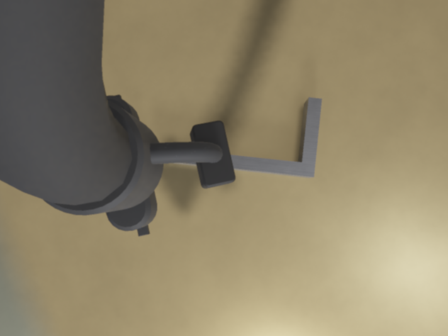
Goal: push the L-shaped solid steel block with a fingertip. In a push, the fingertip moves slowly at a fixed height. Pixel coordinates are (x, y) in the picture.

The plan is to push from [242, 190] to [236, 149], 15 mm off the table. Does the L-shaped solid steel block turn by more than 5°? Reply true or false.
true

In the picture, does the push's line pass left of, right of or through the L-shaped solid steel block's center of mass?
Left of it

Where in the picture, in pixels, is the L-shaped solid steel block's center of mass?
[259, 153]

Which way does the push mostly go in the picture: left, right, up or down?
up
